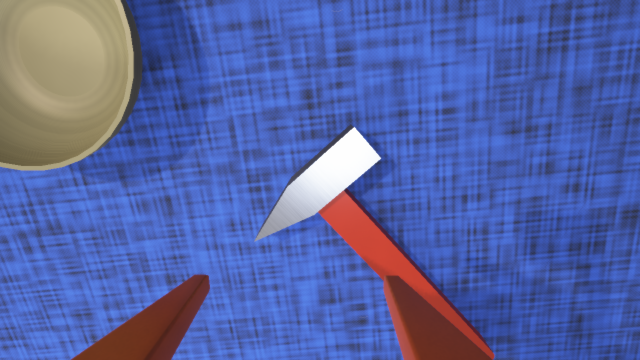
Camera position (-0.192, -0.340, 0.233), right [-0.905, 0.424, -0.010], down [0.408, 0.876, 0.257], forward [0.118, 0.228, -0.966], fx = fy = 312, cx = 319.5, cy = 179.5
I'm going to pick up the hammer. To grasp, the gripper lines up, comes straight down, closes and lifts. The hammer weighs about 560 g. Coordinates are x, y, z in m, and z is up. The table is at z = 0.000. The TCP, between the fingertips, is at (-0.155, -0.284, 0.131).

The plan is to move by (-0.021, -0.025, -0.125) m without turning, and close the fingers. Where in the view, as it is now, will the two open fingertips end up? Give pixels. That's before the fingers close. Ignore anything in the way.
(277, 146) and (365, 146)

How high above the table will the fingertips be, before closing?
0.006 m

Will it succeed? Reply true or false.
false

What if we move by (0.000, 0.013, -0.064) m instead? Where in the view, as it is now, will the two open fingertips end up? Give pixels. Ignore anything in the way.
(259, 237) and (371, 237)

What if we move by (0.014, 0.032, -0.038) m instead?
(243, 299) and (368, 299)
